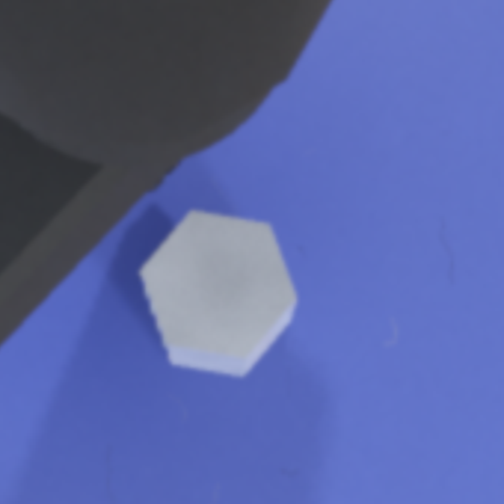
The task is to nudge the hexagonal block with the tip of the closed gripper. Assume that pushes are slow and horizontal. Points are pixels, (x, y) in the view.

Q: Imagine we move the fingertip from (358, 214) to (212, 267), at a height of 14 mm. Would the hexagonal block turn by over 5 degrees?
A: Yes.
